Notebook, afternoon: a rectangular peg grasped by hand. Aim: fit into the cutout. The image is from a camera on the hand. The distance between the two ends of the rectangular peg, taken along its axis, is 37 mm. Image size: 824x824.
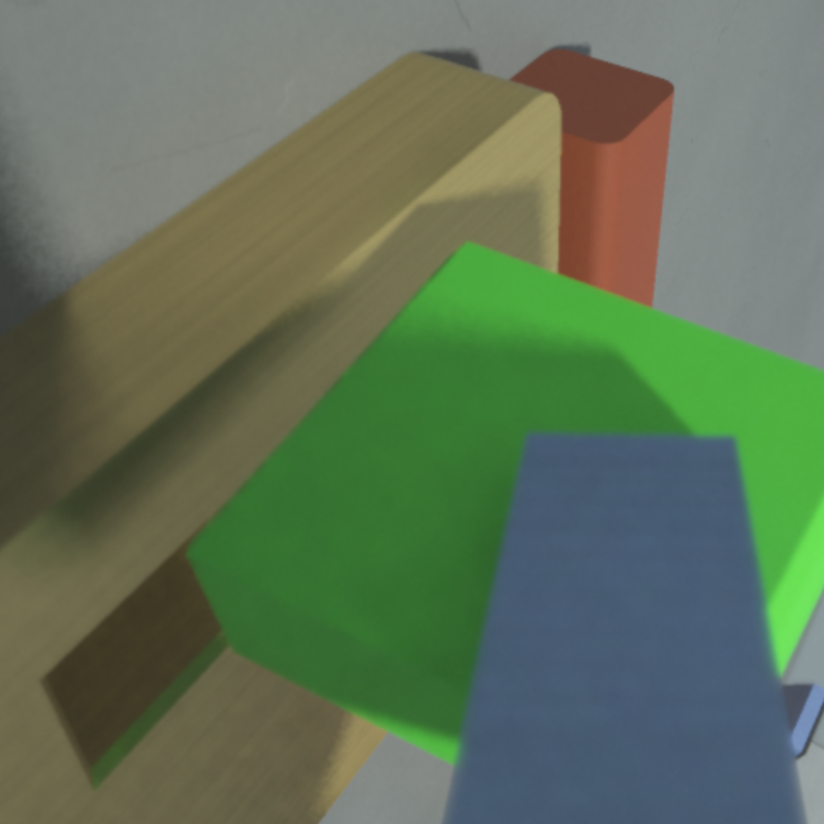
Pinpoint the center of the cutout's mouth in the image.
[236, 568]

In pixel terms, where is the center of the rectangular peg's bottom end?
[343, 430]

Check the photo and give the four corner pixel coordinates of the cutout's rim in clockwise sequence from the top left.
[54, 678], [354, 388], [367, 488], [100, 774]

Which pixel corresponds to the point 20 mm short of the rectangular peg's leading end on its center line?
[571, 528]

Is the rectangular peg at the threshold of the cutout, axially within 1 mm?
No

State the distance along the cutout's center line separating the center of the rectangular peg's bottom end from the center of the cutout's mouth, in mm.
7

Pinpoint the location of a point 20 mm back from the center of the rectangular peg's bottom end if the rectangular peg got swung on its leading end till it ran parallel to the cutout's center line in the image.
[571, 528]

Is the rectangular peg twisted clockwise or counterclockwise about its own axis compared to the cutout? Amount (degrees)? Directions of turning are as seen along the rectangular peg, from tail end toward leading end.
6.5 degrees counterclockwise

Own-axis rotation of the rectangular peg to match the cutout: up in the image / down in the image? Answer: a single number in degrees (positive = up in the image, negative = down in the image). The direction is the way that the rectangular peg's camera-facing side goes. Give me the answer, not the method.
6.5

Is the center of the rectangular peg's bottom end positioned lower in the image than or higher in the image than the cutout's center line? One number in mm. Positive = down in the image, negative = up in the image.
-13

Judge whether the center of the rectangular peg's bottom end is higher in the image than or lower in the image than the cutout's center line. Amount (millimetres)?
13 mm higher

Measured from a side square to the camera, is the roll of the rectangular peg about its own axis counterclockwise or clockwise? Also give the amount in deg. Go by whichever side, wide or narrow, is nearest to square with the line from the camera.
31.2 degrees clockwise

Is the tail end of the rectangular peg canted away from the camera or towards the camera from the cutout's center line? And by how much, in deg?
0.0 degrees

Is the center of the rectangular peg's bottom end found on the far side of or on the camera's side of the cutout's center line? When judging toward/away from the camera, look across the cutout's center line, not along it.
Camera's side

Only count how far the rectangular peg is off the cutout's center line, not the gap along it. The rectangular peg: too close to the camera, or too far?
Too close
